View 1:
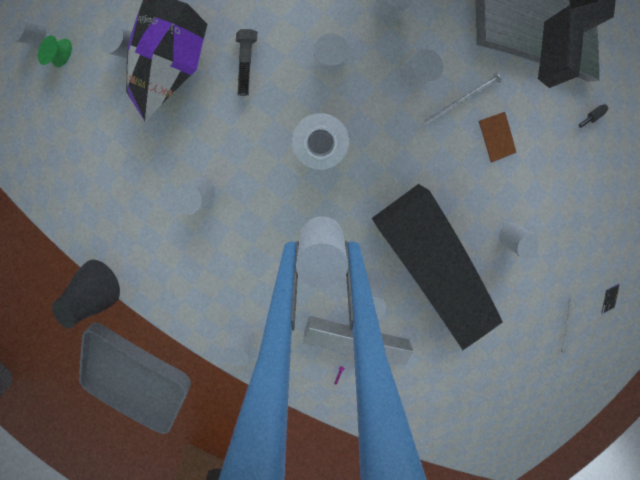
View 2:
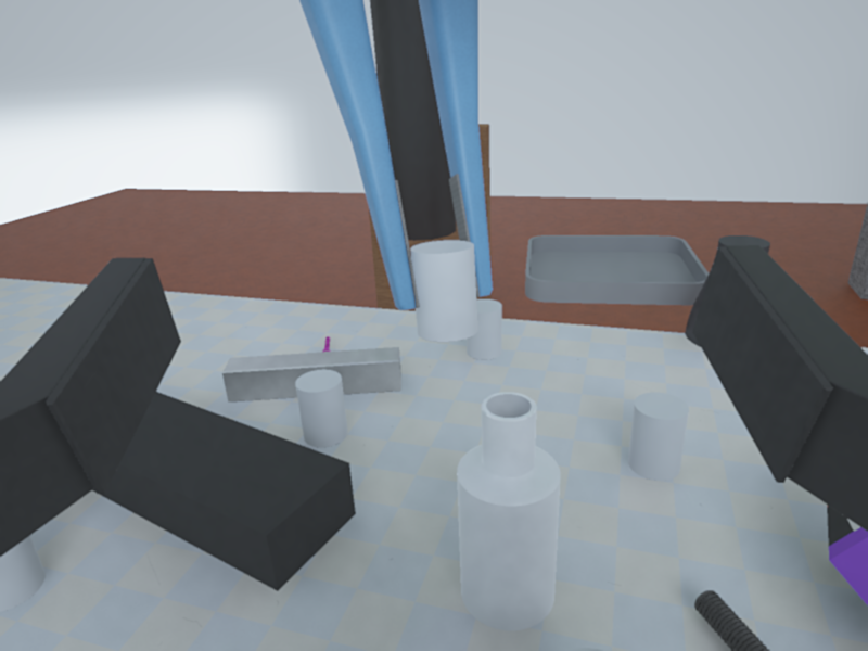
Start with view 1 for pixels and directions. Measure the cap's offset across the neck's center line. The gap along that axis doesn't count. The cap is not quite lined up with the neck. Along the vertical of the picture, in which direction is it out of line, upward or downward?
Downward
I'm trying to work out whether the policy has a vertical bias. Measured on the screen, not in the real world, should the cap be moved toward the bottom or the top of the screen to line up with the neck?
Top
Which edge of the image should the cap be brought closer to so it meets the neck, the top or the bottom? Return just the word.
top
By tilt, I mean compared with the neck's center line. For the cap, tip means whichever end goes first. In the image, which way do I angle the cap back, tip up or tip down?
Tip down
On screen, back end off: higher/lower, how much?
Lower, 6°
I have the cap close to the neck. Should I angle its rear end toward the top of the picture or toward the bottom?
Top
